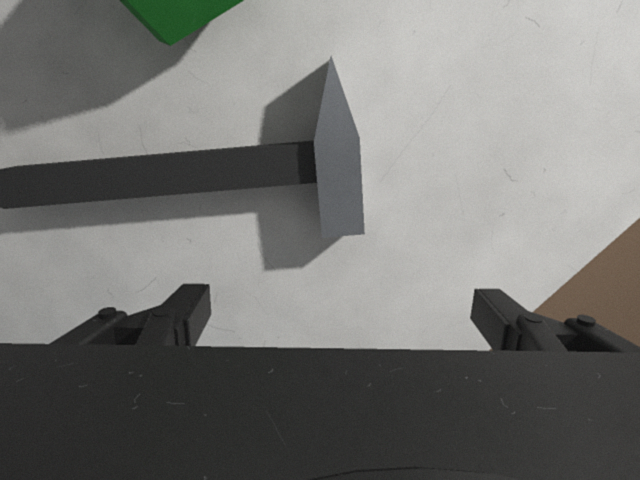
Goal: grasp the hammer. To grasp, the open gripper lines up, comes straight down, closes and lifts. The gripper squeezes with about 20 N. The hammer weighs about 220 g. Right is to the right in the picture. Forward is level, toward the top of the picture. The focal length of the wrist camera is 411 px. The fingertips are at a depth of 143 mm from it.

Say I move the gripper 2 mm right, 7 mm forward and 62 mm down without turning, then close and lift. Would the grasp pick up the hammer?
Yes

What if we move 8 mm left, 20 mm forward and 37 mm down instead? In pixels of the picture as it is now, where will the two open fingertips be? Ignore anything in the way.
(210, 217) and (427, 221)

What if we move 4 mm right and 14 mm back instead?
(226, 334) and (479, 338)

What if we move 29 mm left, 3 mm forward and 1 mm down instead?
(126, 290) and (387, 295)

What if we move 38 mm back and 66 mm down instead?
(247, 309) and (419, 312)

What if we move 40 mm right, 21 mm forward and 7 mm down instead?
(327, 234) and (586, 239)

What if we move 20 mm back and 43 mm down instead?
(237, 298) and (433, 301)

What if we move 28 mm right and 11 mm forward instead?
(290, 270) and (556, 275)

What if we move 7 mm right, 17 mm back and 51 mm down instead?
(255, 283) and (444, 286)
